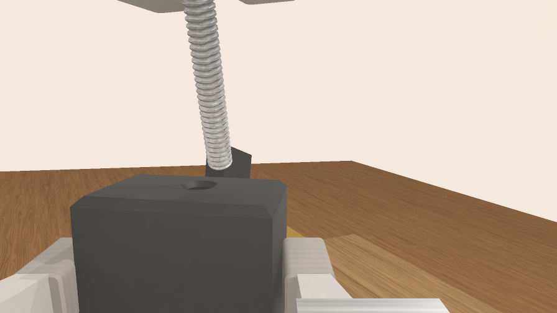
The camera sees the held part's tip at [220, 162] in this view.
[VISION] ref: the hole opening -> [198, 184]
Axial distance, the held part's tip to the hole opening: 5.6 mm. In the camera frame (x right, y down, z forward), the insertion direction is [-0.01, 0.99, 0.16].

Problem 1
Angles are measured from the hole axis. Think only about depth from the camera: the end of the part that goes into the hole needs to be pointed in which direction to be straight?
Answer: Toward the camera
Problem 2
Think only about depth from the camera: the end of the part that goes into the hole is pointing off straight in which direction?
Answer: Away from the camera
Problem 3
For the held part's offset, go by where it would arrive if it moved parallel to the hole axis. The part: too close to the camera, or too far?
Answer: Too close
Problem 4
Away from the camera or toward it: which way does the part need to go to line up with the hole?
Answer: away
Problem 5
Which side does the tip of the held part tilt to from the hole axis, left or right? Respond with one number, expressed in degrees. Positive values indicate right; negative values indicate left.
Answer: 6
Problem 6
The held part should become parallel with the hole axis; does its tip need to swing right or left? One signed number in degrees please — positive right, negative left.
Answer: -6
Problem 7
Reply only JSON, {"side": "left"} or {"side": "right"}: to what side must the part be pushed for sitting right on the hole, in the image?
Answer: {"side": "left"}
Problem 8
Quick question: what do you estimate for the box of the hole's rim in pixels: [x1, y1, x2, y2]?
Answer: [184, 181, 212, 188]
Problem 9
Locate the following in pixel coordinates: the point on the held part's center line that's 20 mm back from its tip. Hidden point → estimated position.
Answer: [207, 69]
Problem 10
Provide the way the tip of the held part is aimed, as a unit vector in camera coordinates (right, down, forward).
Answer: [0.02, 0.79, 0.62]
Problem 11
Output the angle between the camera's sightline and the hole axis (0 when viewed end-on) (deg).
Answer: 76
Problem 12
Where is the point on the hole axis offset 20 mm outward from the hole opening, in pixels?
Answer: [196, 90]
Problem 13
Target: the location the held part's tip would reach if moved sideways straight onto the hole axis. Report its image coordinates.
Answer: [198, 159]
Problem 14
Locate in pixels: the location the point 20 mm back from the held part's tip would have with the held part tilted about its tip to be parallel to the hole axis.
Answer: [218, 60]
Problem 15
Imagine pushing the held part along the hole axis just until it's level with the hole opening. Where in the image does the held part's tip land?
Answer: [220, 189]
